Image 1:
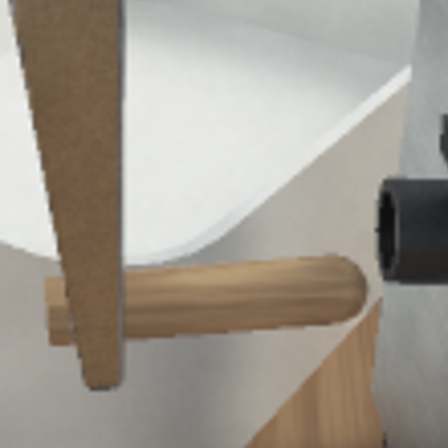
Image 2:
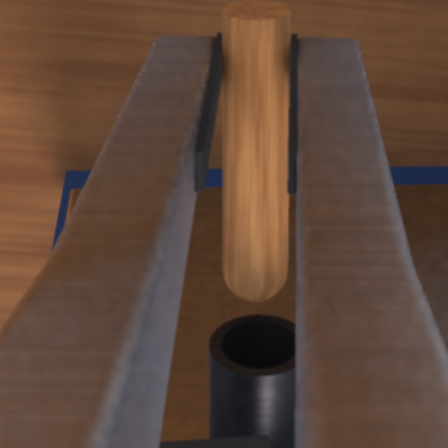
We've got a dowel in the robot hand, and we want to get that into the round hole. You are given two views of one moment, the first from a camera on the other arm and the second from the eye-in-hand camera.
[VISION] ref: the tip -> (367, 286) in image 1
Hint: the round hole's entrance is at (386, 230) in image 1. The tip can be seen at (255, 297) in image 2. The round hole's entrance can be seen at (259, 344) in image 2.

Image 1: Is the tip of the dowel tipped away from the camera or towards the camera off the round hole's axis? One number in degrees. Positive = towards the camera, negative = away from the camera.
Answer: 3

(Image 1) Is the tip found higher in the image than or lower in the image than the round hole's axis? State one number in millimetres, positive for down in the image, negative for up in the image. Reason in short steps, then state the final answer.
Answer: Tip at (367, 286), round hole at (386, 230)
Gap along the axis ≈ 1.4 mm
Pushed straight in, it lands at (380, 287)
Its miss has a component of 56.5 px down in the image
Scale that way ≈ 9.52 px/mm
Offset = 56.5 / 9.52 = 5.9 mm
=> 5.9

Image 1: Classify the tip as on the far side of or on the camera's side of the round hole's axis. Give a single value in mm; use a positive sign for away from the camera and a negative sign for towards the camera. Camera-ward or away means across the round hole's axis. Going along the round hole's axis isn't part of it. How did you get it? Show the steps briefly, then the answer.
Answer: Image 1: tip at (367, 286), round hole at (386, 230)
Image 2: tip at (255, 297), round hole at (259, 344)
Let g be the gap along the axis, d the offset away from image 1's camera, and s the offset downward in image 1
s ≈ 5.9 mm
In image 1 it looks 2.1 mm out along the axis: 0.98 g + 0.22 d = 2.1
In image 2 it looks -0.6 mm across the axis (right is positive): 0.83 d - 0.56 s = -0.6
Solving: g = 1.4 mm, d = 3.3 mm
=> 3.3

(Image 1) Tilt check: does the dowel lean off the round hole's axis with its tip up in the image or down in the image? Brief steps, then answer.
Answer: Tip at (367, 286)
30 mm back along its center line: (86, 308)
If it were straight, that would be at (85, 284)
The difference has a component of 24.9 px down in the image
At about 9.56 px/mm, that's 24.9 / 9.56 = 2.6 mm
Its rear end leans asin(2.6 / 30) = 5° that way, so its tip points up in the image
=> up

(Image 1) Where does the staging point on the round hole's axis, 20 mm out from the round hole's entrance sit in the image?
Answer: (196, 228)

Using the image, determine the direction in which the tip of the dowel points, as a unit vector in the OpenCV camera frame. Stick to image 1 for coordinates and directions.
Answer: [1.00, -0.07, 0.02]

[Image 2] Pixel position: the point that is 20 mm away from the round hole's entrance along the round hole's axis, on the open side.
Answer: (261, 183)

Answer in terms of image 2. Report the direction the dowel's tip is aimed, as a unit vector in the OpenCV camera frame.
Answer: [-0.01, 0.96, 0.29]

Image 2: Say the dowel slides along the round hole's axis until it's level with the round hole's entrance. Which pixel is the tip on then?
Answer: (255, 307)
